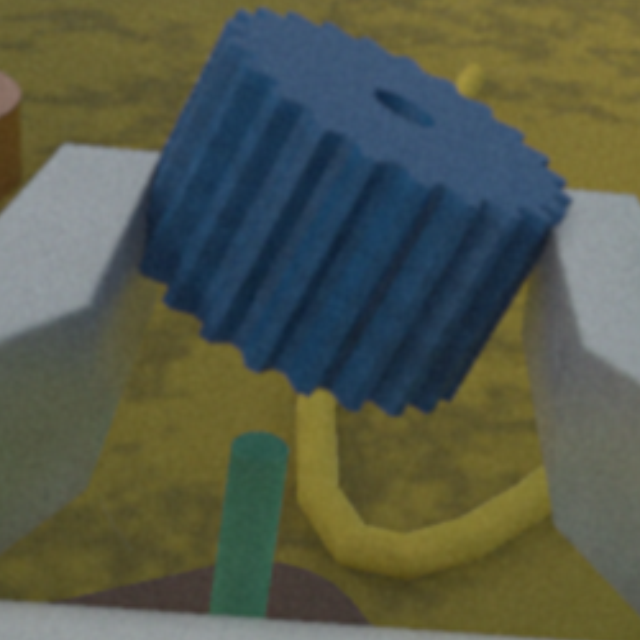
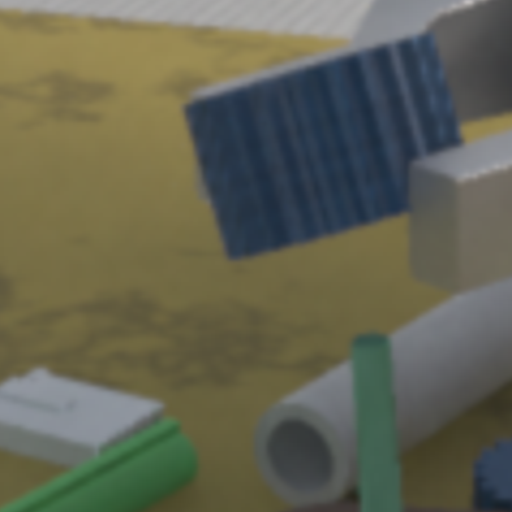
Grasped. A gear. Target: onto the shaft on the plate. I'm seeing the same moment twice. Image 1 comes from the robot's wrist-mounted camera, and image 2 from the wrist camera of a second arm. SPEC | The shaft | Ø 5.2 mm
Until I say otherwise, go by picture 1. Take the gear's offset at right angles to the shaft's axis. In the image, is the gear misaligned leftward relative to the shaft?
No

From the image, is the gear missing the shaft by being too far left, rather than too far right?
No

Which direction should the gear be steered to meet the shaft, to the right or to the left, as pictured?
It should be steered to the left.

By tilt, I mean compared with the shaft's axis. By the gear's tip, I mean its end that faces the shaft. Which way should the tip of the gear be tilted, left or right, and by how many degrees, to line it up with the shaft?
Right, 19 degrees

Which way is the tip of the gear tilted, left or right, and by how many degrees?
Left, 19 degrees
